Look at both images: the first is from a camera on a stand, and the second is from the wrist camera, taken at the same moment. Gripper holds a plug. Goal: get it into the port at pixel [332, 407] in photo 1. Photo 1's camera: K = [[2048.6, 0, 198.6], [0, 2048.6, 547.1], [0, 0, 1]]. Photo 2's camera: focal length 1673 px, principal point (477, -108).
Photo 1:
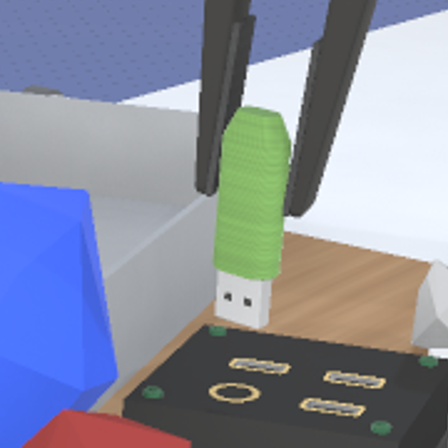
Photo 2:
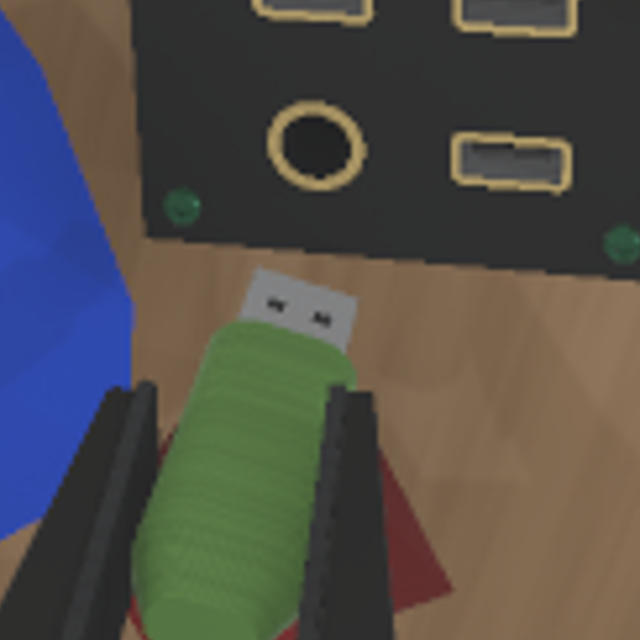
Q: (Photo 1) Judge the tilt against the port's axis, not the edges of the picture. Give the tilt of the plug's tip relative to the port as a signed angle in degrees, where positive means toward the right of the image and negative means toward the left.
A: -2.2°
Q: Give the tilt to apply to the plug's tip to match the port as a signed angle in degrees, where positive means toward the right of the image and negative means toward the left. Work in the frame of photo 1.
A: +2.2°
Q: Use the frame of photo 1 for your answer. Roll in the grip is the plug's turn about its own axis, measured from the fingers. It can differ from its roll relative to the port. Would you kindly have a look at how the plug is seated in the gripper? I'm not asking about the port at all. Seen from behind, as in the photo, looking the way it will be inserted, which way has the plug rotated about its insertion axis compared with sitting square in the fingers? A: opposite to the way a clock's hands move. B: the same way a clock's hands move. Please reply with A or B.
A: B
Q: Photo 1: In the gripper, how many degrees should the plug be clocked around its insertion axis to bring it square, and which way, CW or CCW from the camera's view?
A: 16.2° CCW
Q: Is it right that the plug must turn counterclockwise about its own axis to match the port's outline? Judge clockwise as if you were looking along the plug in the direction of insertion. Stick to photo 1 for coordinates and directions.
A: Yes
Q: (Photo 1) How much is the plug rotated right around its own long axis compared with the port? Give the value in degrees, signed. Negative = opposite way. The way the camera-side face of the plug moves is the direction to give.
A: -16.3
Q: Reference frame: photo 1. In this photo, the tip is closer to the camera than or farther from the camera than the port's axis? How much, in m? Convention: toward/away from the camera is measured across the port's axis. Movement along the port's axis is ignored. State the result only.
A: 0.0017 m closer
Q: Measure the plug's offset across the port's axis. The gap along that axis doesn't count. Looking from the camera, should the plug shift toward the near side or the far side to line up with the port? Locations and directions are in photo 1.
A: Far side
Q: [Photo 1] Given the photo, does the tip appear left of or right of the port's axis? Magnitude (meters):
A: 0.0222 m left
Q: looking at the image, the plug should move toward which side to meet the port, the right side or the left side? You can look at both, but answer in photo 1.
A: the right side
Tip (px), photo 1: (241, 320)
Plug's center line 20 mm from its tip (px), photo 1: (248, 236)
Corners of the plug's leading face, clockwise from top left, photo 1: (214, 316), (225, 311), (268, 325), (257, 329)
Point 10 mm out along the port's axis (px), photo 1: (335, 367)
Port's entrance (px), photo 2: (511, 162)
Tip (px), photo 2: (303, 297)
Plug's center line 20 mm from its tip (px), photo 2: (267, 414)
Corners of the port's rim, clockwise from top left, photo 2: (459, 139), (563, 147), (562, 184), (459, 176)
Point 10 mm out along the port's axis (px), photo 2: (501, 205)
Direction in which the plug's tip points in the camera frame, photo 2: [0.08, -0.36, 0.93]
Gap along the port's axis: 0.0205 m
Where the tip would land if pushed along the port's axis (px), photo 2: (340, 201)
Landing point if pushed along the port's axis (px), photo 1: (237, 404)
